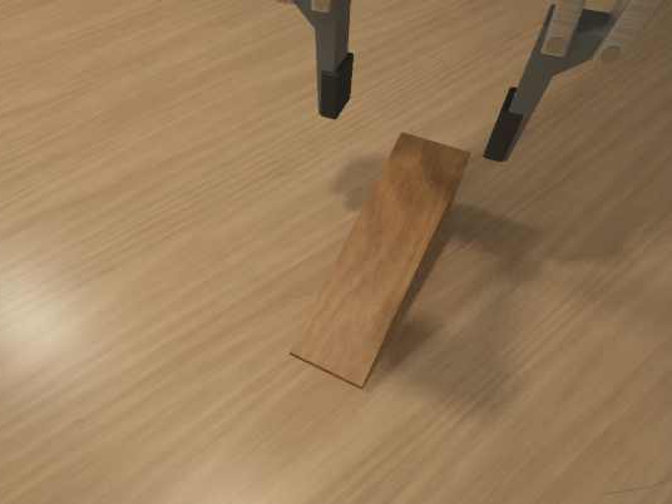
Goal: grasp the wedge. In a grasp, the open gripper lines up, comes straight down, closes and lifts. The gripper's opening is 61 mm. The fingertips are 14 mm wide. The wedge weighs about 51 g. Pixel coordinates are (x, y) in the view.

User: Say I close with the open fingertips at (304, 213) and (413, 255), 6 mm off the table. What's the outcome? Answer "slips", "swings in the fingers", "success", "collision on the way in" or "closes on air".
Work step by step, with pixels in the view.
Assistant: Way in: a finger hits the wedge at (440, 219).
Answer: collision on the way in
